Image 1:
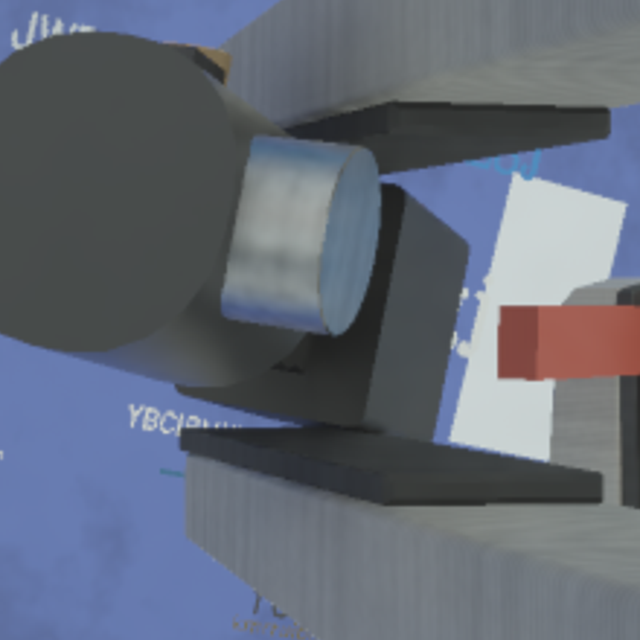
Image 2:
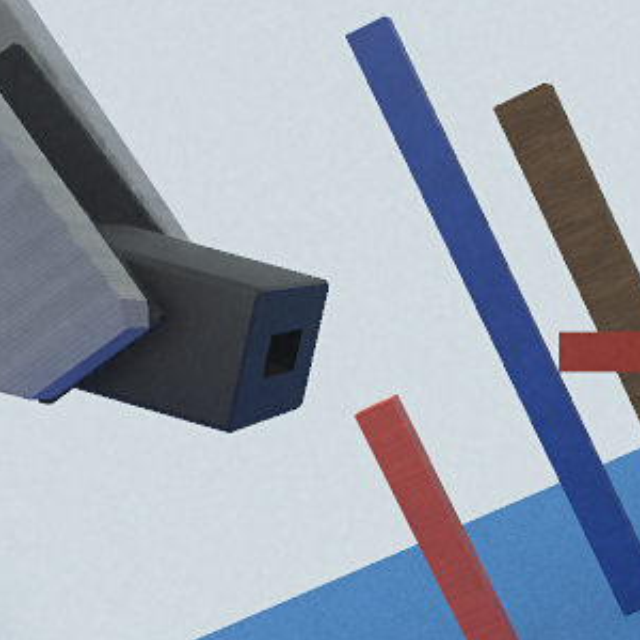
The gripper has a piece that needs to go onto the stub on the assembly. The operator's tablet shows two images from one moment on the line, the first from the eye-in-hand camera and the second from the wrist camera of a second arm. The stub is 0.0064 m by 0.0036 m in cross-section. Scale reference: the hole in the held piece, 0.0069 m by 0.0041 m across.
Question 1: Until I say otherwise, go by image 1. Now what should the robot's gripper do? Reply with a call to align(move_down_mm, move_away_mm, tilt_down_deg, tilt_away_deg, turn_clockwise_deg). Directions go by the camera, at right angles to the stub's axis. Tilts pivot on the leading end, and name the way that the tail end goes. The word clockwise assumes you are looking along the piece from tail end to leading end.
align(1.2, -0.1, 7, 16, -7)
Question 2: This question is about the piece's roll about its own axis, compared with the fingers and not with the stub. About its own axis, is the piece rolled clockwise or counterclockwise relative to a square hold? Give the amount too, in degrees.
8° clockwise
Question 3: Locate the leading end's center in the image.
[366, 330]
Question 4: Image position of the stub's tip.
[517, 342]
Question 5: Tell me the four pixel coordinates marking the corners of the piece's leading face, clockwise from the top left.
[303, 217], [473, 239], [432, 450], [264, 418]
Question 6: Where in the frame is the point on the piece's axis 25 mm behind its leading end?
[267, 282]
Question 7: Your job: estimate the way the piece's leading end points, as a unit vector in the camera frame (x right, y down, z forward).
[0.47, 0.11, 0.88]
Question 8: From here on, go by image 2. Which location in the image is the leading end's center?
[283, 353]
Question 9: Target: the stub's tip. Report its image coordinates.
[560, 351]
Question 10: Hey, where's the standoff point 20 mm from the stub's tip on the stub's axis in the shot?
[337, 351]
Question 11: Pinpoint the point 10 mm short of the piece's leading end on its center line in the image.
[180, 324]
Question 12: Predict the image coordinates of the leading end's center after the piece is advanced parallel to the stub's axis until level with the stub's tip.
[560, 353]
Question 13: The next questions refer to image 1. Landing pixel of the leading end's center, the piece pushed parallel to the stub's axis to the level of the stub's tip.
[516, 328]
